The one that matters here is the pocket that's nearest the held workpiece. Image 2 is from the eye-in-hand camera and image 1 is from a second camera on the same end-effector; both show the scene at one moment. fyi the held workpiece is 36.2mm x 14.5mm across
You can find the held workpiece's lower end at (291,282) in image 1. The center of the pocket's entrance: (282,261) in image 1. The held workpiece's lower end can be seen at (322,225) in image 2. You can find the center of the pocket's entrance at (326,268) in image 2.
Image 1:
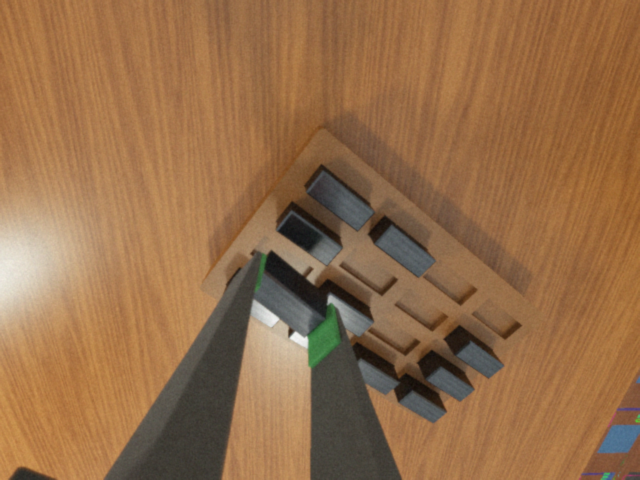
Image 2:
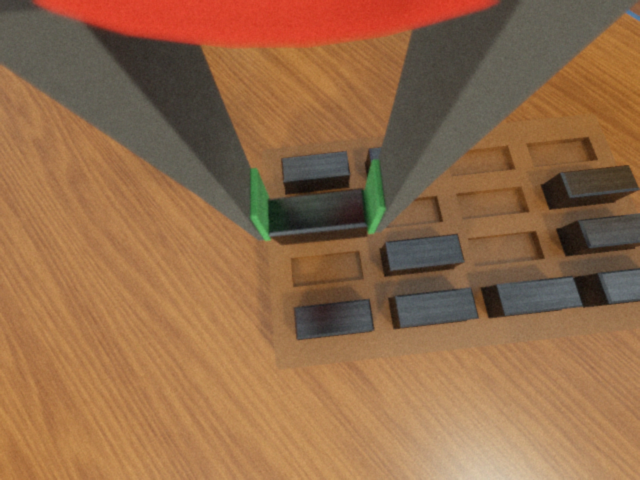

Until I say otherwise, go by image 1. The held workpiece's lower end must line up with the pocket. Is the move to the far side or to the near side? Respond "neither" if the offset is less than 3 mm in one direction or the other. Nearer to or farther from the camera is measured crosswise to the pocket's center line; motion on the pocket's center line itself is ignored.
Far side
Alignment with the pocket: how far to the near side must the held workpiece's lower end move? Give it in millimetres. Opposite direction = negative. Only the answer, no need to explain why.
-9.6
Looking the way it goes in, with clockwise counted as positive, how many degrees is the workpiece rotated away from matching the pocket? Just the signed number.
+3
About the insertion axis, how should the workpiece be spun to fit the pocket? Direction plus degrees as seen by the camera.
CCW 3°
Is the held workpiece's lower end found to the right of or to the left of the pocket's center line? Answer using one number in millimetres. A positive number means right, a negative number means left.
+5.7
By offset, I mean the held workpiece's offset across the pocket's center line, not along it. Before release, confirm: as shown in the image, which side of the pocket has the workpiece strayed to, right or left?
Right
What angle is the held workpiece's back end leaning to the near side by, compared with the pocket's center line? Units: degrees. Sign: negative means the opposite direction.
+1
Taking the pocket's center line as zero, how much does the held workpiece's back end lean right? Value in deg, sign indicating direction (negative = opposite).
-8
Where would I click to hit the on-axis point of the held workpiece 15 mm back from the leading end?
(285,298)
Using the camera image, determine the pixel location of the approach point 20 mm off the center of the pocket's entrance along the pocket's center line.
(280,277)
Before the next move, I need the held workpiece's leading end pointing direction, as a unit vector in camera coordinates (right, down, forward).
[0.09, -0.34, 0.93]
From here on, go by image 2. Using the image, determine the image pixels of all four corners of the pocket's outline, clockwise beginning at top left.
(290,258), (359,250), (363,279), (293,287)
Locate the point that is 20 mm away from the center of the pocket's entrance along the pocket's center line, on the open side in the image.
(326,260)
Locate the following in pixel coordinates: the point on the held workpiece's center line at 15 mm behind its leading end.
(317,215)
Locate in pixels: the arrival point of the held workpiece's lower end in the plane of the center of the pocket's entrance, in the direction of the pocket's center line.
(323,248)
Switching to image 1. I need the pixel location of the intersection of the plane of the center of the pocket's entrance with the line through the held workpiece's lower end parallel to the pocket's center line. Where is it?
(292,248)
